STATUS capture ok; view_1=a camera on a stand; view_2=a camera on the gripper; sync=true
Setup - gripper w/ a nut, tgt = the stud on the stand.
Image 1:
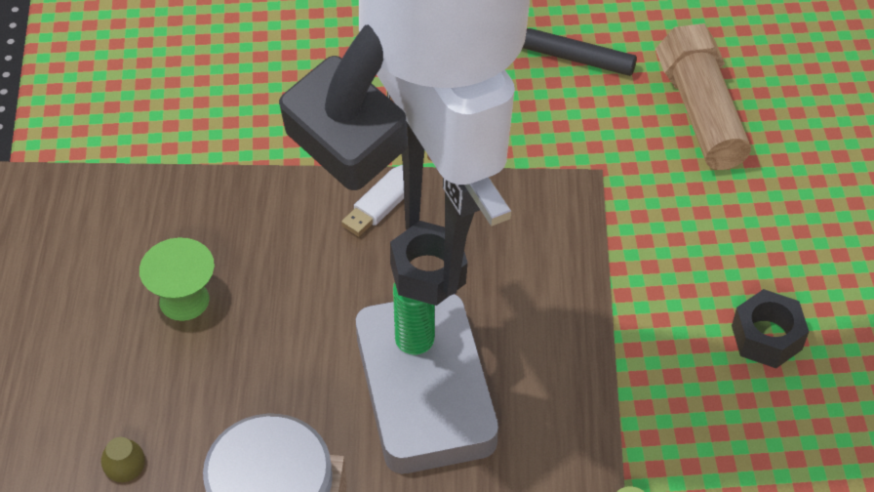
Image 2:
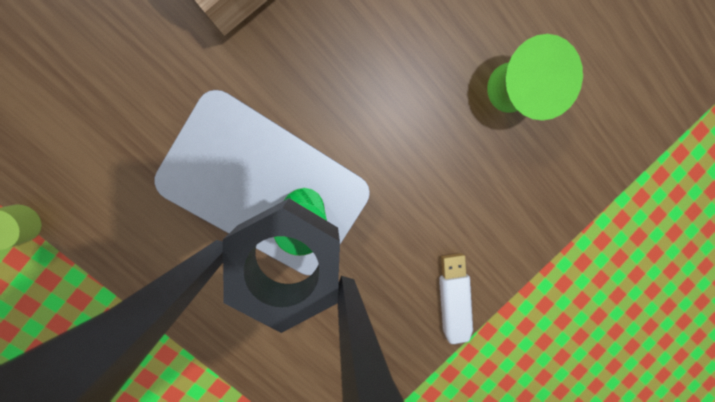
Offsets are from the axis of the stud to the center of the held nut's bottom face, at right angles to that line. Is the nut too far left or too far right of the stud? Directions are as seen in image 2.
left
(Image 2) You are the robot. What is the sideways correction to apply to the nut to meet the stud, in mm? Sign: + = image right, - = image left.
+2.3 mm
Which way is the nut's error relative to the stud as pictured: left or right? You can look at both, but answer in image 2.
Left
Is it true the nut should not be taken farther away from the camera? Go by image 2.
Yes
